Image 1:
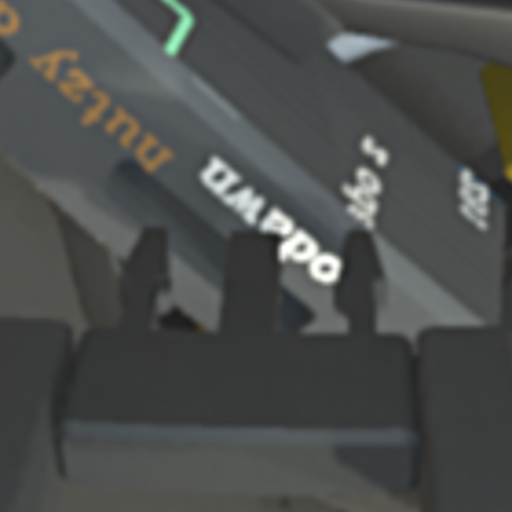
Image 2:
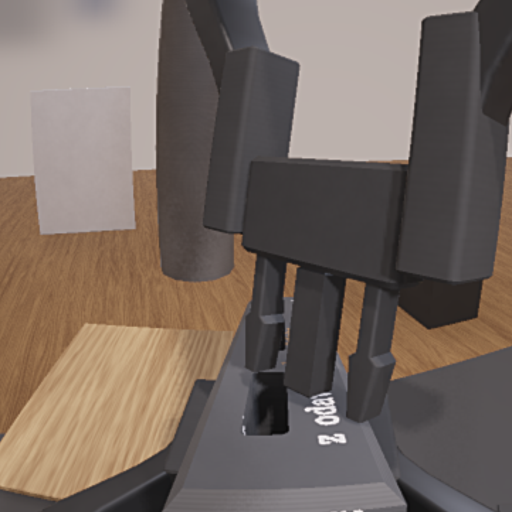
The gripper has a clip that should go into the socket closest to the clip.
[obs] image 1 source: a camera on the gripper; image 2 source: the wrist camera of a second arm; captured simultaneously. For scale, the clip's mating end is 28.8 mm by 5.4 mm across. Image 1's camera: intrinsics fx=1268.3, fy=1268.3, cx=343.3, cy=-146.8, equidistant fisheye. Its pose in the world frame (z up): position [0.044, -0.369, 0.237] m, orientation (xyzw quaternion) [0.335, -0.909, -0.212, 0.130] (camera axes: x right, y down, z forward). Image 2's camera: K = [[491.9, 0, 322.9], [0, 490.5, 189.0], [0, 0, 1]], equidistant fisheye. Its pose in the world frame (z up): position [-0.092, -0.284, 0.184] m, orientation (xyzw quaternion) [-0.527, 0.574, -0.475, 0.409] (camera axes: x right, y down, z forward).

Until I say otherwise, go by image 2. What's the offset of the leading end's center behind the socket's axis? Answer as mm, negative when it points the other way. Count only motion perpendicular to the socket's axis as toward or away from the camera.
-3
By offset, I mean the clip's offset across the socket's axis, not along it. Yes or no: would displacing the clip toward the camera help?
No
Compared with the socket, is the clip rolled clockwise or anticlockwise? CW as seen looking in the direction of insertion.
anticlockwise
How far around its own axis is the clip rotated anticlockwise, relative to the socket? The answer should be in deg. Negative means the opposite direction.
+43
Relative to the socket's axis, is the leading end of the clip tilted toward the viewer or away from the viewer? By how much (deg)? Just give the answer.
away, 4°
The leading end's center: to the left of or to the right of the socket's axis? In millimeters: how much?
right, 7 mm
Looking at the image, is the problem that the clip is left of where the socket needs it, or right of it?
It's right of it.
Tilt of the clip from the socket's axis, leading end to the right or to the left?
left
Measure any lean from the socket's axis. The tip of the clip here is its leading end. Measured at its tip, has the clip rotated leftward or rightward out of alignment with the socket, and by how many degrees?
Leftward, 8°
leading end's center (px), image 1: [257, 248]
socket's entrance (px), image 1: [207, 253]
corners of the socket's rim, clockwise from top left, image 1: [92, 185], [128, 153], [321, 316], [283, 343]
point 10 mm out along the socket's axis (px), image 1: [187, 305]
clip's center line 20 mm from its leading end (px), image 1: [246, 355]
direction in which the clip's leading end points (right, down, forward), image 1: [-0.01, -0.26, 0.96]
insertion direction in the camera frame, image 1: [0.14, -0.31, 0.94]
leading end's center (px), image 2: [307, 390]
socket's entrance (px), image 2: [267, 398]
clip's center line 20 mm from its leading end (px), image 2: [322, 271]
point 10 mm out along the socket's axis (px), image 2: [264, 342]
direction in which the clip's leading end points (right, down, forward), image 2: [-0.12, 0.99, -0.01]
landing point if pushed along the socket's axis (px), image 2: [307, 402]
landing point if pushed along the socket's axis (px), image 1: [260, 237]
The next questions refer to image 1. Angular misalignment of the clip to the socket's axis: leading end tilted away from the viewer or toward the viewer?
away
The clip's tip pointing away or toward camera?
away
